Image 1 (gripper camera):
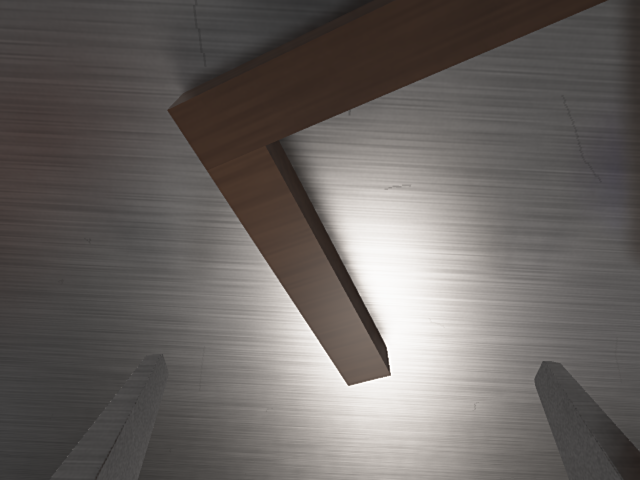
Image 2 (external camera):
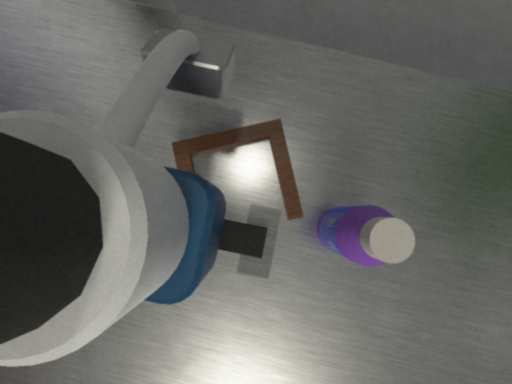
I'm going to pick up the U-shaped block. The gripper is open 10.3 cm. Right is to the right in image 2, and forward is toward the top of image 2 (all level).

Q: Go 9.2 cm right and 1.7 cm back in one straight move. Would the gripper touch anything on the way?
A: Yes.
